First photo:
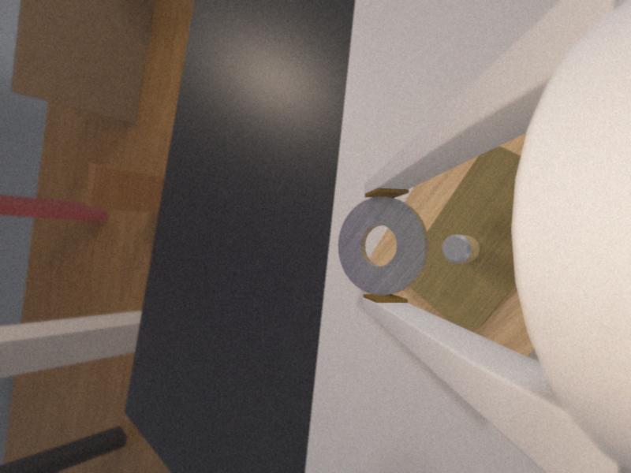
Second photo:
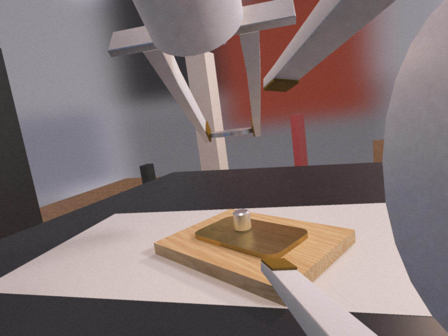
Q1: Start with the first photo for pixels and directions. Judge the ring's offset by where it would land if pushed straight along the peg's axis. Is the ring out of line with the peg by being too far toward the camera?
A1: No

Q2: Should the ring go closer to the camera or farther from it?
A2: Closer

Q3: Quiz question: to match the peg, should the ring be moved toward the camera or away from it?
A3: Toward it
